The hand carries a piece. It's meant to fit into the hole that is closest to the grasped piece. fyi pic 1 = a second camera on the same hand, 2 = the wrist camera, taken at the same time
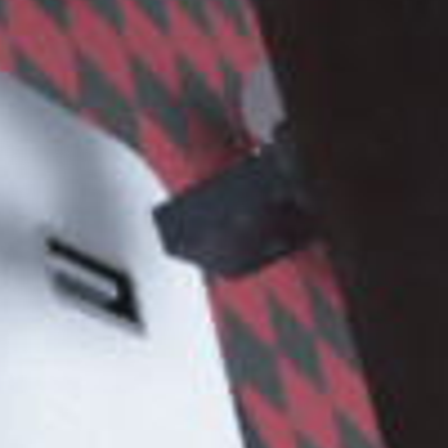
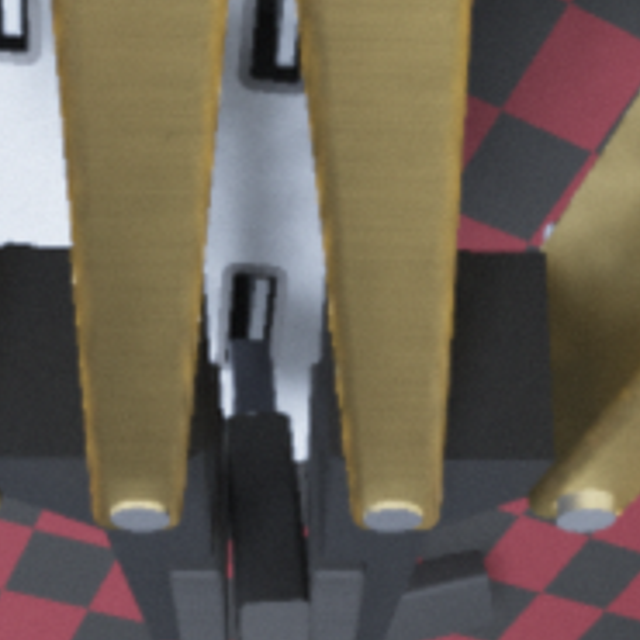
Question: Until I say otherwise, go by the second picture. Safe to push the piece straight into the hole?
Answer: No. Tilt the piece's back end 4 deg left, pivoting on its tip. Twist it 6 deg clockwise, as seen from its back end. Move the piece 1.2 mm to the near side. Then guide it straight in.
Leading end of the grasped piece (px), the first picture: (192, 247)
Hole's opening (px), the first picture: (94, 282)
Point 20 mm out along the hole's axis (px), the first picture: (305, 191)
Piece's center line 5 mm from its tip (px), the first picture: (243, 221)
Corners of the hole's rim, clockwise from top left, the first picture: (44, 233), (128, 275), (141, 328), (56, 290)
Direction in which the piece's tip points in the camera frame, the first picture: [-0.89, 0.39, 0.26]
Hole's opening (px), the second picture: (250, 320)
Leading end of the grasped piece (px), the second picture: (250, 382)
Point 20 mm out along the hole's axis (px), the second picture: (251, 445)
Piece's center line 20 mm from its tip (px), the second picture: (263, 515)
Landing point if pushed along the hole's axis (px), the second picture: (250, 329)
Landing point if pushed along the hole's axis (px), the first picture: (102, 285)
